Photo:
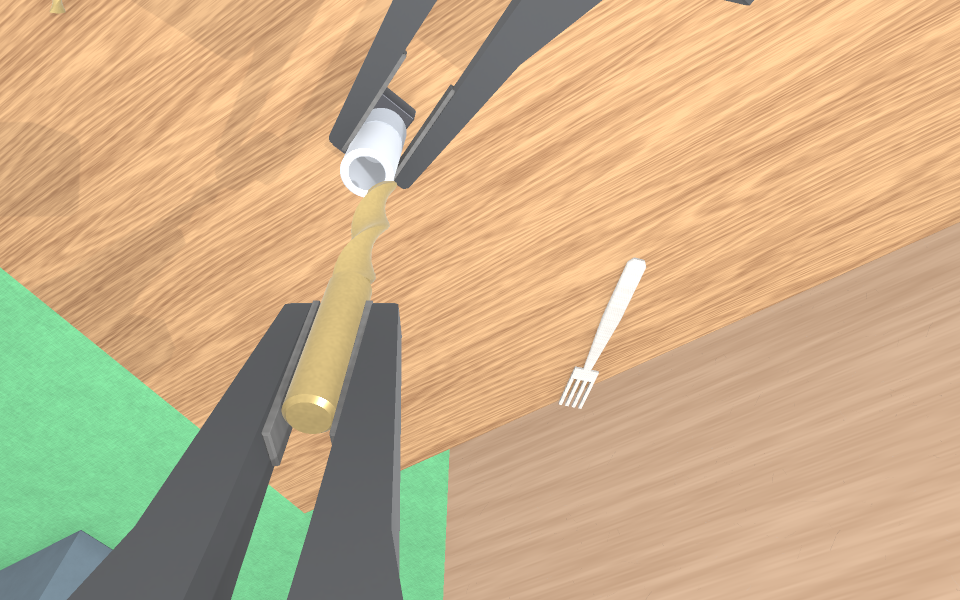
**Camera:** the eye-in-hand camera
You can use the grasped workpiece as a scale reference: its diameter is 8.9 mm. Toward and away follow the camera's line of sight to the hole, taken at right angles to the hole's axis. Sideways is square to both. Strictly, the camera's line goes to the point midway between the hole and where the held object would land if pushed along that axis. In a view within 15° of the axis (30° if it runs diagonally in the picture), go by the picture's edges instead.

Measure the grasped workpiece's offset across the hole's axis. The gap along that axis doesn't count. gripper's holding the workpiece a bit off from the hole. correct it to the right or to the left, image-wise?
to the left

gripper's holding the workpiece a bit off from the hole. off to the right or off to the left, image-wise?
to the right

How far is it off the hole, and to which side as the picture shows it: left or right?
5 mm to the right

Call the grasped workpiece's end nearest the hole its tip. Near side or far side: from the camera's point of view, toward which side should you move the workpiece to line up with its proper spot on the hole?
Far side

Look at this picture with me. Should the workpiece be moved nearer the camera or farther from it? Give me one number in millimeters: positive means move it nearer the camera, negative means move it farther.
-8 mm
